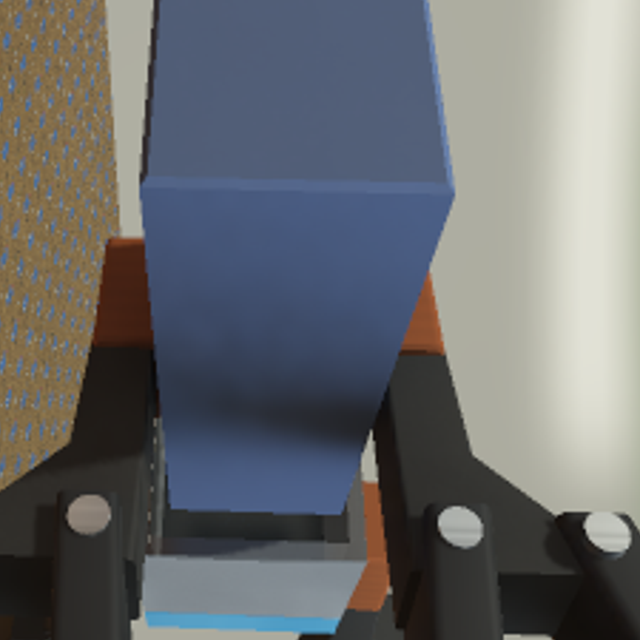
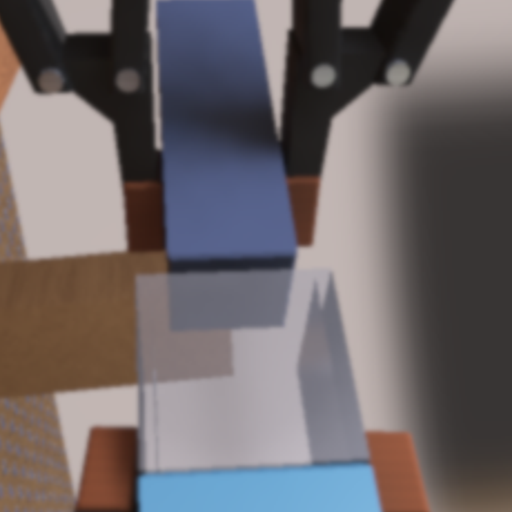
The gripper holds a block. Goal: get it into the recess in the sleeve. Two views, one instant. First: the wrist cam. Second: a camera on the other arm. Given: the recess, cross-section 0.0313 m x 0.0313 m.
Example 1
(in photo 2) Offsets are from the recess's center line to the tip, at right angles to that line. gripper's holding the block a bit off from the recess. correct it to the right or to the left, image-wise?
to the left
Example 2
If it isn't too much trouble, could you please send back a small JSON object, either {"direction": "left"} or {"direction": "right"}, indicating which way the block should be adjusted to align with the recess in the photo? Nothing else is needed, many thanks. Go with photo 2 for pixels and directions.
{"direction": "left"}
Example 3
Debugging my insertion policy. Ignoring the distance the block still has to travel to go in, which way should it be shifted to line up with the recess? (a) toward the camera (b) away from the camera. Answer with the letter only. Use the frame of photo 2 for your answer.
b
